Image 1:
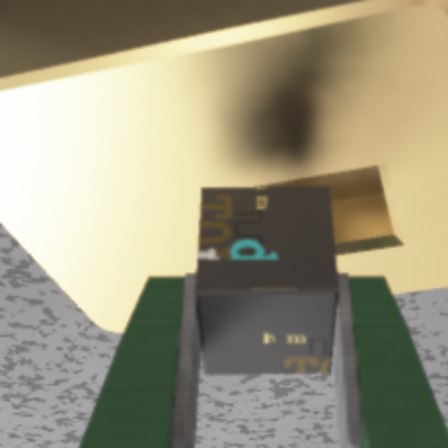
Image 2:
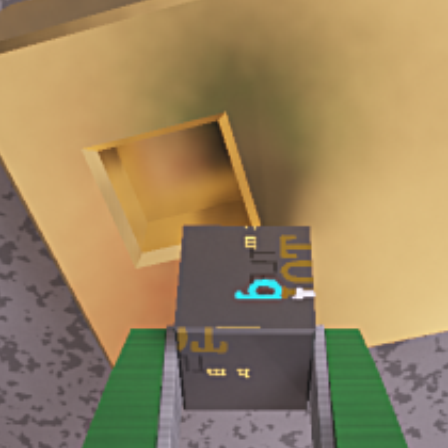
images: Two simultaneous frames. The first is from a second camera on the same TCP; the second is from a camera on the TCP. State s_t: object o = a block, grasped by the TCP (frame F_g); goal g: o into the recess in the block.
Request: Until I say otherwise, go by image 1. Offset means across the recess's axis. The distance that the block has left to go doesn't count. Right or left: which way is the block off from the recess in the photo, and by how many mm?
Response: Left, 12.9 mm
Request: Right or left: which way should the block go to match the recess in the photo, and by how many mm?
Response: Right, 12.9 mm
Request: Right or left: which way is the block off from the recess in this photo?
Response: It's off to the left.
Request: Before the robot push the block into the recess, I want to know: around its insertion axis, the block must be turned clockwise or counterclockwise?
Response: Counterclockwise
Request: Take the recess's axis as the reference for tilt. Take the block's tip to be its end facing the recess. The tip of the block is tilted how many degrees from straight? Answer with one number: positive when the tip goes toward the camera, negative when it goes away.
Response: -9°
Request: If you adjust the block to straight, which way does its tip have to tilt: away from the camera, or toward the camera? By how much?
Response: Toward the camera, 9 degrees
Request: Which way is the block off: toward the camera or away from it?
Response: Toward the camera, 10.4 mm.
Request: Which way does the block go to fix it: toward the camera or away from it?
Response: Away from the camera, 10.4 mm.
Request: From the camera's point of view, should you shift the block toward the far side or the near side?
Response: The far side
